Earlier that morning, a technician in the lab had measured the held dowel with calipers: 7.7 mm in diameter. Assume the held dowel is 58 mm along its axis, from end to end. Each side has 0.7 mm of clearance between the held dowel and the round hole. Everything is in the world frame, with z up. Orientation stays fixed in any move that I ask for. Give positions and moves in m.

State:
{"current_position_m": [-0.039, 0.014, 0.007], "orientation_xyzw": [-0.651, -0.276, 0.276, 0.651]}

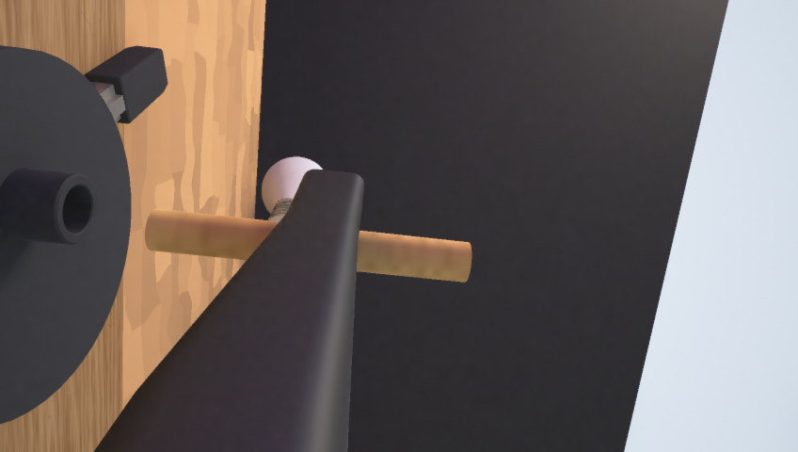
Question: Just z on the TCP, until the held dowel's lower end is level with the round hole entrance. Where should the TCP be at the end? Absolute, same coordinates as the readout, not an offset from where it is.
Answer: [-0.039, 0.014, -0.009]
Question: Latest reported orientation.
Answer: [-0.651, -0.276, 0.276, 0.651]
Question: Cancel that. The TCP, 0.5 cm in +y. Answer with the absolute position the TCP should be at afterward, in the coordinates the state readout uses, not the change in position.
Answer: [-0.039, 0.019, 0.007]
